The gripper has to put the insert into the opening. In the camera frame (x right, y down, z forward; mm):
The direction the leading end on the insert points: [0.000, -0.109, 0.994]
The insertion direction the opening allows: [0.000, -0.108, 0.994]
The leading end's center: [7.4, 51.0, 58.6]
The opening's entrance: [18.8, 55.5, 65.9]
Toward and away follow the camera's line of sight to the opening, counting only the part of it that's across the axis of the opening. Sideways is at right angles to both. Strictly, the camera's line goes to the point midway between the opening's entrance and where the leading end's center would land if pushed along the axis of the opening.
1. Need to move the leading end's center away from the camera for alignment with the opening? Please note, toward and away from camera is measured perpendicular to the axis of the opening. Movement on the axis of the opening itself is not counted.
yes
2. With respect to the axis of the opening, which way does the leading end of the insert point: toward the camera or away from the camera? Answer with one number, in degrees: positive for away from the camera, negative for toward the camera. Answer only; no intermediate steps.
0
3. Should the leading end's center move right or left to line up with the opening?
right
